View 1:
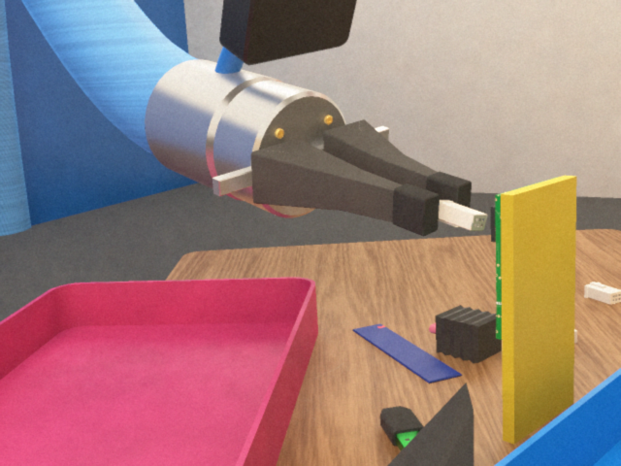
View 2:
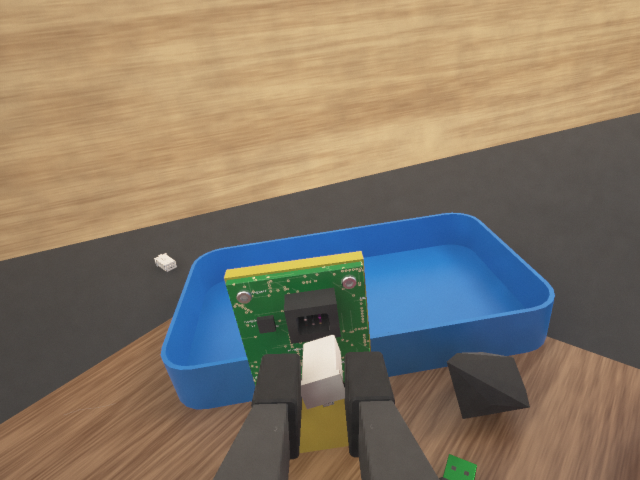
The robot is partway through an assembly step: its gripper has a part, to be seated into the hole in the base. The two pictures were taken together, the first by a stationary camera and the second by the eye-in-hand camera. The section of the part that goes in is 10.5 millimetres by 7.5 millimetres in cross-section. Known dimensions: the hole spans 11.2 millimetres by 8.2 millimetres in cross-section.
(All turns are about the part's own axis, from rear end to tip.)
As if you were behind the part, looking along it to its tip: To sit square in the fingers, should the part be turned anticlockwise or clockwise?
clockwise
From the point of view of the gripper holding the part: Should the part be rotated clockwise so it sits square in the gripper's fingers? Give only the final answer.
yes
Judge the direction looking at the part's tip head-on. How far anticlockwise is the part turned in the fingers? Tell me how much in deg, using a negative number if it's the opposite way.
-18
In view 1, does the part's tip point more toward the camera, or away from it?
toward
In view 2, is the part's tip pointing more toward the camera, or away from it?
away
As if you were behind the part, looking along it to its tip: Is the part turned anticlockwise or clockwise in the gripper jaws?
anticlockwise
